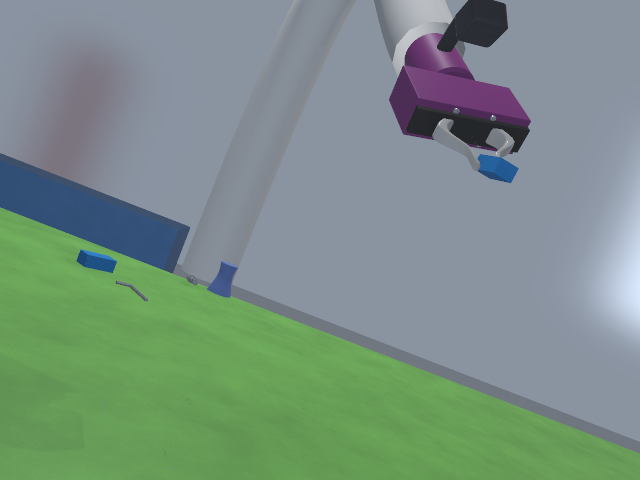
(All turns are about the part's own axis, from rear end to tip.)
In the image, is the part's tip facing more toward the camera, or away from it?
toward
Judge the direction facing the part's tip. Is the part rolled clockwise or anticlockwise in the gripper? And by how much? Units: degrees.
clockwise, 19°
